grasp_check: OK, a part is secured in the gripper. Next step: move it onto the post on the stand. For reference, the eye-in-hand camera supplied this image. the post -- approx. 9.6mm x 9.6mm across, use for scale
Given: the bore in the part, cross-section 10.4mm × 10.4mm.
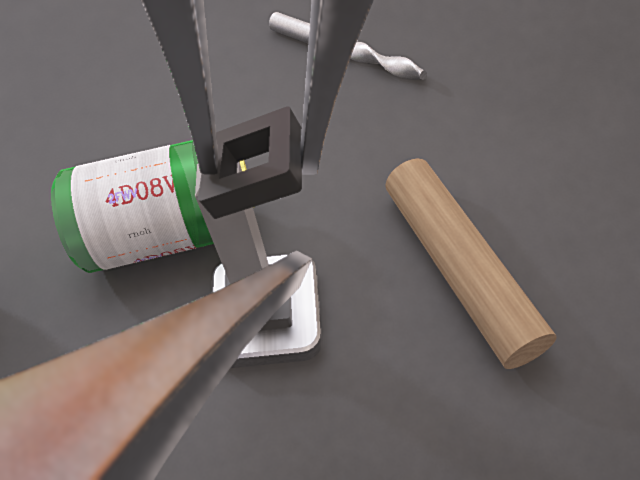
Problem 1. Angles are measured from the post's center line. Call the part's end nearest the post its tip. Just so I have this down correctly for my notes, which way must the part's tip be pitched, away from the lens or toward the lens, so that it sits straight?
Away
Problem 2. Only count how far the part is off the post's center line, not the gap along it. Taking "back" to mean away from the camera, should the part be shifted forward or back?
back
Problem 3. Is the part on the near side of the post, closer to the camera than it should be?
Yes
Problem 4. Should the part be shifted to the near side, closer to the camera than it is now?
No
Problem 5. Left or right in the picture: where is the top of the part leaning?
Left
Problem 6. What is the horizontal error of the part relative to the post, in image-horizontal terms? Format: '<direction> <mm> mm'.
right 9 mm
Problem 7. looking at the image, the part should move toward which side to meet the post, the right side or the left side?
the left side
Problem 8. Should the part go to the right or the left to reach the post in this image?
The left
